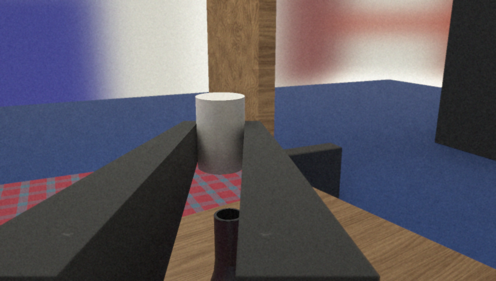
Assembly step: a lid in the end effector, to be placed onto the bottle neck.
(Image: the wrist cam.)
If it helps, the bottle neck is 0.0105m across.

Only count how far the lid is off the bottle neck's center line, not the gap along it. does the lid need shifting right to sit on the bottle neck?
yes
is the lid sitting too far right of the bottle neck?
no
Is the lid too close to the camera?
Yes.
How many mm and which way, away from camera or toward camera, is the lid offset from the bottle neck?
3 mm toward the camera.
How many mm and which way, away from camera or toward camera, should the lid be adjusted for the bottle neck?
3 mm away from the camera.
